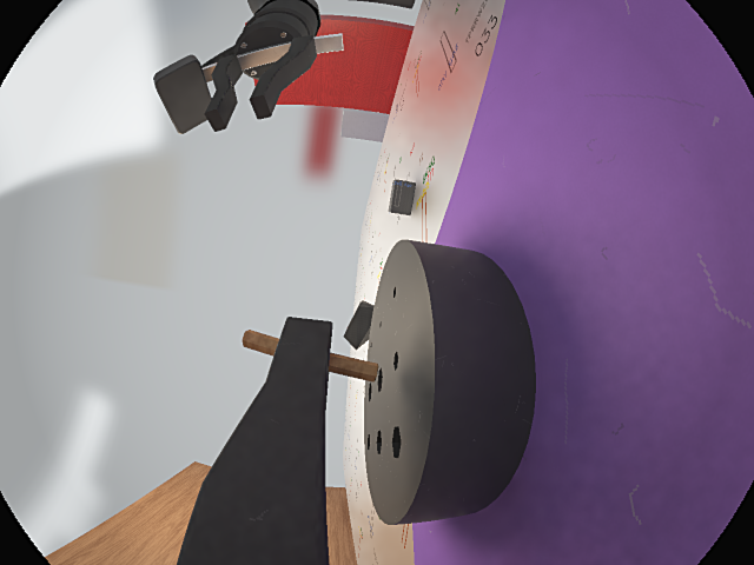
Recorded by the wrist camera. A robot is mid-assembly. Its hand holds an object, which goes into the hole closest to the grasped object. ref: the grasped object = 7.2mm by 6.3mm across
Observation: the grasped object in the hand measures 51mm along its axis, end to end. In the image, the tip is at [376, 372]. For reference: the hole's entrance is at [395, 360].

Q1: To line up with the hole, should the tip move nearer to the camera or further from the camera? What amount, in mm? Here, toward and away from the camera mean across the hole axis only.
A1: 3.7 mm further
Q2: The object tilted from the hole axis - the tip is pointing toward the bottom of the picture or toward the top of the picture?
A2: Down
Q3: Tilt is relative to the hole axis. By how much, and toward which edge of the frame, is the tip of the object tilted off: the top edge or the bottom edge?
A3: 9° toward the bottom edge
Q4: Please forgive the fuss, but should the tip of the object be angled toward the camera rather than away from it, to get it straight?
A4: No
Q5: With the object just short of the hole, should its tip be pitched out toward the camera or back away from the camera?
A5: Back away from the camera
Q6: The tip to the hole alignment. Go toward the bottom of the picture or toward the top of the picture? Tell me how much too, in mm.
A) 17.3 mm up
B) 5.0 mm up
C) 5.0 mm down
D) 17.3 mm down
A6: B
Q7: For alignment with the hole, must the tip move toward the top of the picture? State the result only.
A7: Yes
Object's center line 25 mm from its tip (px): [309, 356]
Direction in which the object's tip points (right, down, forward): [0.97, 0.23, 0.03]
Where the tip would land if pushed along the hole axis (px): [397, 374]
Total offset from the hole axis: 6.2 mm
